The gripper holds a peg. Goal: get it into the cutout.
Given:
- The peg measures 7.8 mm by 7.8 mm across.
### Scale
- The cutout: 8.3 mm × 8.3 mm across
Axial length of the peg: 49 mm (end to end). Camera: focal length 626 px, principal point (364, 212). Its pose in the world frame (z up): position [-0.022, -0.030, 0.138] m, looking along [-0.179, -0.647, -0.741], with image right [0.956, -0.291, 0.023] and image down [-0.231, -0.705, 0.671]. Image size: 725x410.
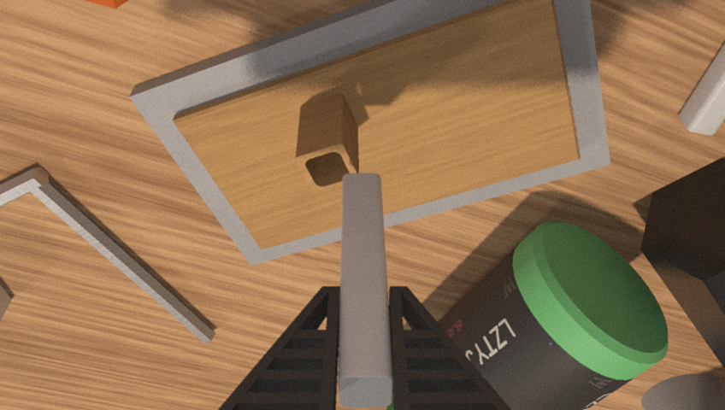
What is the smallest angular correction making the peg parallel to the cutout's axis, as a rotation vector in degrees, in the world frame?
[3, 0, 0]

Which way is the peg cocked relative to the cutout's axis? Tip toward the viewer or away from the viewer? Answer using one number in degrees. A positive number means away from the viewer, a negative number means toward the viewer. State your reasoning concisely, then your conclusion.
Tip at (361, 188)
30 mm back along its center line: (363, 296)
If it were straight, that would be at (365, 302)
The difference has a component of 5.0 px toward the viewer
At about 3.87 px/mm, that's 5.0 / 3.87 = 1.3 mm
Its tail end leans asin(1.3 / 30) = 2° that way, so its tip points away from the viewer
Final answer: +2

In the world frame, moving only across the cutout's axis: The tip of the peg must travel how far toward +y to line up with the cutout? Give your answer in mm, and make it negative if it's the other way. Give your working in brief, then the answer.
Move to the right ≈ -7.2 mm, along [0.95, -0.31, 0.00]
Move away from the viewer ≈ 3.3 mm, along [-0.31, -0.95, 0.00]
y: -7.2 × -0.31 + 3.3 × -0.95 = -0.9 mm
Final answer: -0.9

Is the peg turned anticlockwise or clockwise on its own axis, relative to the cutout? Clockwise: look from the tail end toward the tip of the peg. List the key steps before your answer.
Across its tip, its midline runs from (342, 188) to (380, 187)
Matched to the cutout, that would run from (343, 193) to (379, 182)
So it's rolled about 20° clockwise
Final answer: Clockwise

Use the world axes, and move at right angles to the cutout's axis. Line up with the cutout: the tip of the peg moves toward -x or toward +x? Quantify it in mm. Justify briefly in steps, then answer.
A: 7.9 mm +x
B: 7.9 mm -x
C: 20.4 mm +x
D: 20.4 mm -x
Move to the right ≈ -7.2 mm, along [0.95, -0.31, 0.00]
Move away from the viewer ≈ 3.3 mm, along [-0.31, -0.95, 0.00]
x: -7.2 × 0.95 + 3.3 × -0.31 = -7.9 mm
Final answer: B

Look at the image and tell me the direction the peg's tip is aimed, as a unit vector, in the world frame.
[-0.01, -0.04, -1.00]

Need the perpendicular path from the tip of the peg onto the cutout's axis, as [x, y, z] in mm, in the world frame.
[-7.9, -0.9, 0.0]

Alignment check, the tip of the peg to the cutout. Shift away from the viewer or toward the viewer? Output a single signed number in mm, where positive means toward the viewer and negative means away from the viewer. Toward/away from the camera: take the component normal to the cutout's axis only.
-3.3

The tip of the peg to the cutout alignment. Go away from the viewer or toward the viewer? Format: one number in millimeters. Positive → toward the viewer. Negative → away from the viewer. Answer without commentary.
-3.3

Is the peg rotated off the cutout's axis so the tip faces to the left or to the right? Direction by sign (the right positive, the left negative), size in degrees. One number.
0

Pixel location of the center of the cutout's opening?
(327, 169)

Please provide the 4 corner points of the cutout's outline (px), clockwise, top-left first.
(302, 161), (338, 149), (352, 178), (317, 188)

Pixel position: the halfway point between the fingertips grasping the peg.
(364, 296)

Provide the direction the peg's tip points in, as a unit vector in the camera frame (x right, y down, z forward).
[-0.02, -0.64, 0.77]

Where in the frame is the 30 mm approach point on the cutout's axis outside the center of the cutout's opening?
(324, 270)

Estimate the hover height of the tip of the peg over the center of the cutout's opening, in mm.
10.2

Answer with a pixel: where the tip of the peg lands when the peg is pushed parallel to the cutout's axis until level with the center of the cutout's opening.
(360, 157)
